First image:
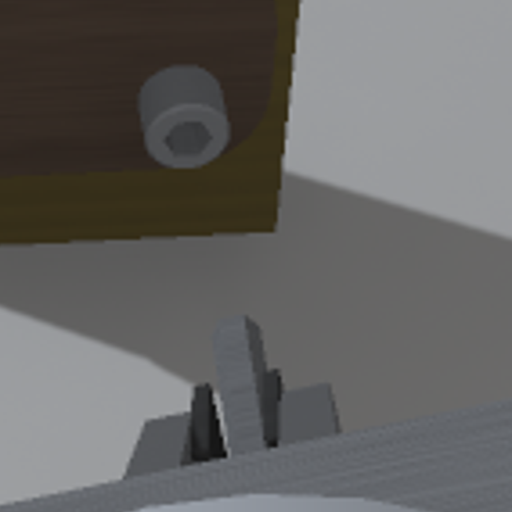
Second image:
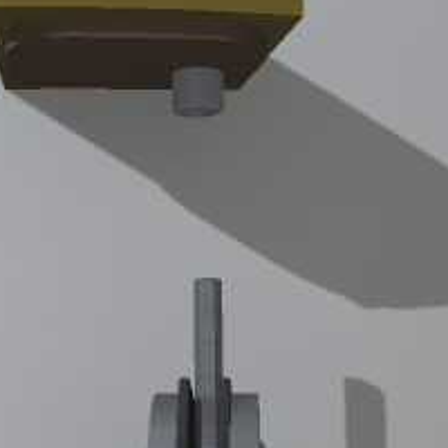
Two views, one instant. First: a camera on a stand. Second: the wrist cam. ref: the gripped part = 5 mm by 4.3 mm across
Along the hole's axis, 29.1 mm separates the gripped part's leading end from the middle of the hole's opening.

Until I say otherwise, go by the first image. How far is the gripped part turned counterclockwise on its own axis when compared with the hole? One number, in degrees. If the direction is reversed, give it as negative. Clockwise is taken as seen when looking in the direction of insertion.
+15

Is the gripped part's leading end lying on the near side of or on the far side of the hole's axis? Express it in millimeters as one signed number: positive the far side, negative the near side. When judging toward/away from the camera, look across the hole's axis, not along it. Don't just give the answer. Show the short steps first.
The first image: tip at (235, 329), hole at (188, 139)
The second image: tip at (207, 278), hole at (198, 112)
Let g be the gap along the axis, d the offset away from the first image's camera, and s the offset to the right in the first image
s ≈ 0.7 mm
In the first image it looks 19.8 mm out along the axis: 0.65 g + 0.76 d = 19.8
In the second image it looks 28.6 mm out along the axis: 0.97 g + 0.23 d - 0.01 s = 28.6
Solving: g = 29.2 mm, d = 1.0 mm
Answer: +1.0

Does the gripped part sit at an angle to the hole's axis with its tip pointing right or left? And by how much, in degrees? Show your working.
Tip at (235, 329)
10 mm back along its center line: (246, 398)
If it were straight, that would be at (249, 399)
The difference has a component of 3.3 px left
At about 10.25 px/mm, that's 3.3 / 10.25 = 0.3 mm
Its tail end leans asin(0.3 / 10) = 2° that way, so its tip points right
Answer: 2 degrees right

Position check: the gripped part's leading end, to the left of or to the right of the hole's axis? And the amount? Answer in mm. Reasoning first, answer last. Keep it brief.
Tip at (235, 329), hole at (188, 139)
Gap along the axis ≈ 29.1 mm
Pushed straight in, it lands at (196, 144)
Its miss has a component of 7.0 px right
Scale that way ≈ 9.39 px/mm
Offset = 7.0 / 9.39 = 0.7 mm
Answer: 0.7 mm right

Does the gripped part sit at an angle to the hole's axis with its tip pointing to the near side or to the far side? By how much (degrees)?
1 degree to the far side

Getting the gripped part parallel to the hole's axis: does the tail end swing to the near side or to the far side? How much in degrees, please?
1 degree to the far side
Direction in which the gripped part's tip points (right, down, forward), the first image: [-0.03, -0.70, 0.71]
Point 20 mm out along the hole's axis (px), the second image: (201, 225)
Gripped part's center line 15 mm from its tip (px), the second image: (208, 365)
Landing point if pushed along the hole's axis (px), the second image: (202, 113)
